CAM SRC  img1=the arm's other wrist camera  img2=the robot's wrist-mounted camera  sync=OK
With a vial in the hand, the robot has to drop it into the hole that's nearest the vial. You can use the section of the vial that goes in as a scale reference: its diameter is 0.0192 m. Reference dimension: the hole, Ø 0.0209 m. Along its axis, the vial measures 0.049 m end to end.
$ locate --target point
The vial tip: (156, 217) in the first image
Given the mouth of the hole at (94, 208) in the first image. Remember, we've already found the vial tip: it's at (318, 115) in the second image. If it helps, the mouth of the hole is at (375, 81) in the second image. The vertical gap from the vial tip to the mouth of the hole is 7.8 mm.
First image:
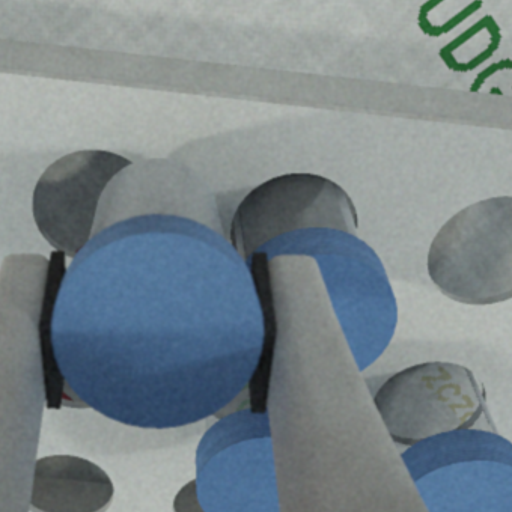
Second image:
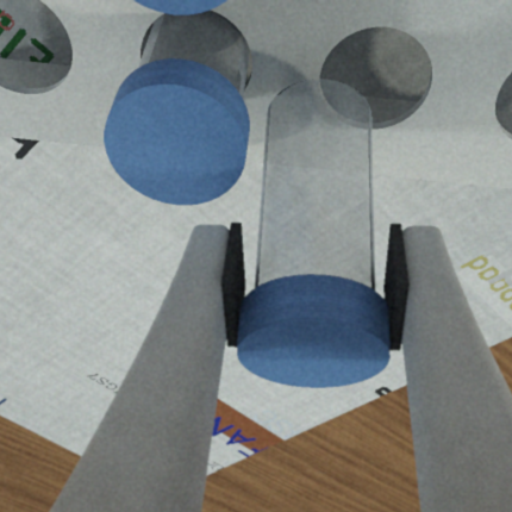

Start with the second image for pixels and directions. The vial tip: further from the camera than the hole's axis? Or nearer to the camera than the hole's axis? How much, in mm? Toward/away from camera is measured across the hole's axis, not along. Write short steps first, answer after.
The second image: tip at (318, 115), hole at (375, 81)
The first image: tip at (156, 217), hole at (94, 208)
Let g be the gap along the axis, d the offset away from the second image's camera, and s the offset to the right in the second image
s ≈ -10.6 mm
In the second image it looks 4.6 mm out along the axis: 0.5 g + 0.86 d + 0.06 s = 4.6
In the first image it looks 0.2 mm out along the axis: 0.46 g - 0.86 d + 0.2 s = 0.2
Solving: g = 7.9 mm, d = 1.5 mm
Final answer: Further, 1.5 mm

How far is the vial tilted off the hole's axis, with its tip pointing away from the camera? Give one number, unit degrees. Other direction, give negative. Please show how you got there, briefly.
Tip at (318, 115)
30 mm back along its center line: (315, 251)
If it were straight, that would be at (317, 222)
The difference has a component of 31.8 px further from the camera
At about 4.72 px/mm, that's 31.8 / 4.72 = 6.7 mm
Its tail end leans asin(6.7 / 30) = 13° that way, so its tip points nearer to the camera
Final answer: -13

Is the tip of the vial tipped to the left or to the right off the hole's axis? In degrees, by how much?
Right, 1 degree

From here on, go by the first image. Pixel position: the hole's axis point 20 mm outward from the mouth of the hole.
(85, 270)

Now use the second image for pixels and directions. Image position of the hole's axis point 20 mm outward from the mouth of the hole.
(380, 143)

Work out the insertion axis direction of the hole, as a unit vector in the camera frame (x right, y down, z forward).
[0.06, -0.75, 0.66]

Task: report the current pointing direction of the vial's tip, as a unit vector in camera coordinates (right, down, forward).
[0.06, -0.88, 0.48]

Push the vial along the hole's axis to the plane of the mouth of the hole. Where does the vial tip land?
(319, 92)

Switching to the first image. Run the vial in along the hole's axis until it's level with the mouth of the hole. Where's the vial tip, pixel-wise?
(156, 195)

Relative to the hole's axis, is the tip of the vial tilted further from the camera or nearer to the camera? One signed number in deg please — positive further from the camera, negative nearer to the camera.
+13
